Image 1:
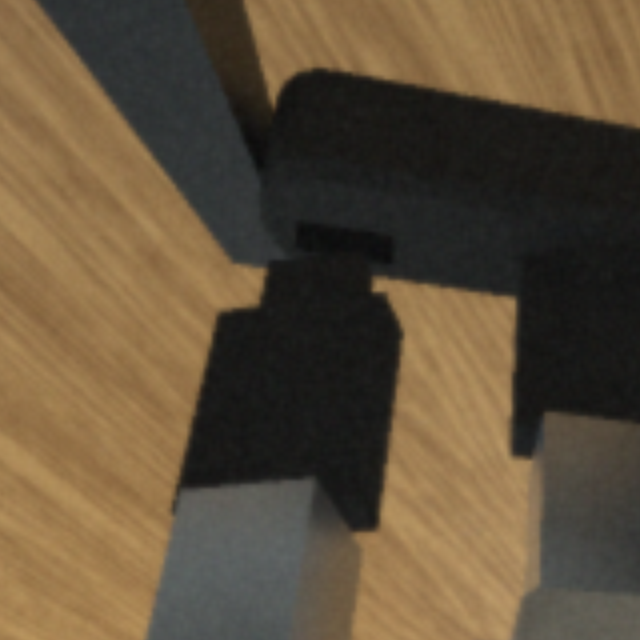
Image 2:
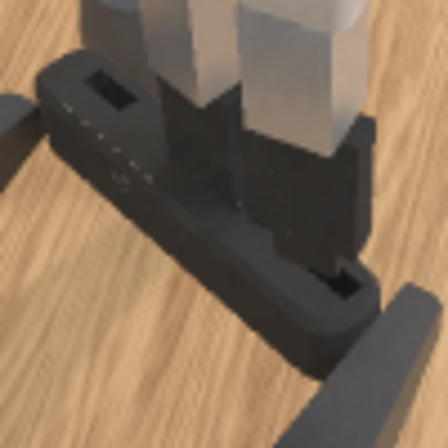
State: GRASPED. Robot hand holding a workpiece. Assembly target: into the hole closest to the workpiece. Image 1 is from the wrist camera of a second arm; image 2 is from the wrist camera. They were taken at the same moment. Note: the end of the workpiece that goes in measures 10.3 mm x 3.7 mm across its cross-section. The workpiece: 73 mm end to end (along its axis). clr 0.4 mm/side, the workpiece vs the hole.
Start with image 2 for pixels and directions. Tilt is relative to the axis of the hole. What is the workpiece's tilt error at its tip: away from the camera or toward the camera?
The tip is off by 2° away from the camera.
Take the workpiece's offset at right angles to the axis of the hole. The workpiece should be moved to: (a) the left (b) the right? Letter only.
b
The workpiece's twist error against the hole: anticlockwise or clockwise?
The twist error is anticlockwise.
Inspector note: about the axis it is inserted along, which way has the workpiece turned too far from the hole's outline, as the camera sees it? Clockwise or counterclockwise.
counterclockwise
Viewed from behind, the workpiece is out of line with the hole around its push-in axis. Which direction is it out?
Counterclockwise
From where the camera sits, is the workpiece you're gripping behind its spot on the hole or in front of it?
In front
